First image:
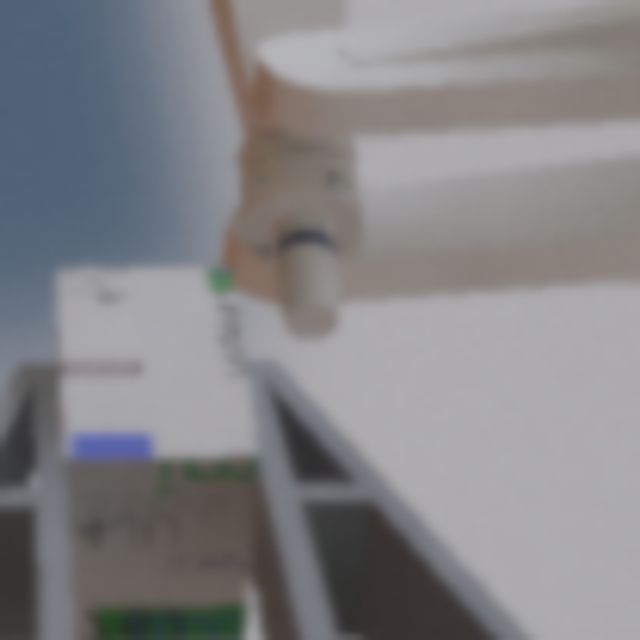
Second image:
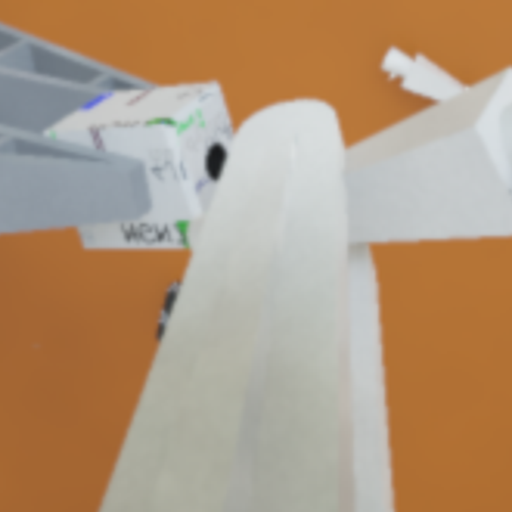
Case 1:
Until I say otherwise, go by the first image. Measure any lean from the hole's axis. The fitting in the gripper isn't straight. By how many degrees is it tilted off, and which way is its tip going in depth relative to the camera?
14°, tip away from the camera
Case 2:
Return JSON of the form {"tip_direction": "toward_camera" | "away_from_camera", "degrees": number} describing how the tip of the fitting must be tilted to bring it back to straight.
{"tip_direction": "toward_camera", "degrees": 14}
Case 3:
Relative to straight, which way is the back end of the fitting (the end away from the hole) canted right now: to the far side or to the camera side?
Camera side
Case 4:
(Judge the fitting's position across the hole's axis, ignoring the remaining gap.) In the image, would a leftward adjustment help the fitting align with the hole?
Yes
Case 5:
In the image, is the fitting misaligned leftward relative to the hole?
No
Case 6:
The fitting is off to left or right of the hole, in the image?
Right
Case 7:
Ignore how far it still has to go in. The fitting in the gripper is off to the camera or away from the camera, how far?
Away from the camera, 4 mm.
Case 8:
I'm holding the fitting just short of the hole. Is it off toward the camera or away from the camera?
It's off away from the camera.
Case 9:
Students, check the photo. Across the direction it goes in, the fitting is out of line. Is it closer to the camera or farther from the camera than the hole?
Farther
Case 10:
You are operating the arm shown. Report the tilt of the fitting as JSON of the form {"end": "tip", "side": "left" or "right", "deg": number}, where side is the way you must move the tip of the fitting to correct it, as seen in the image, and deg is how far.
{"end": "tip", "side": "right", "deg": 4}
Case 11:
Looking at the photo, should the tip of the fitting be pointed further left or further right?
It should be pointed further right.
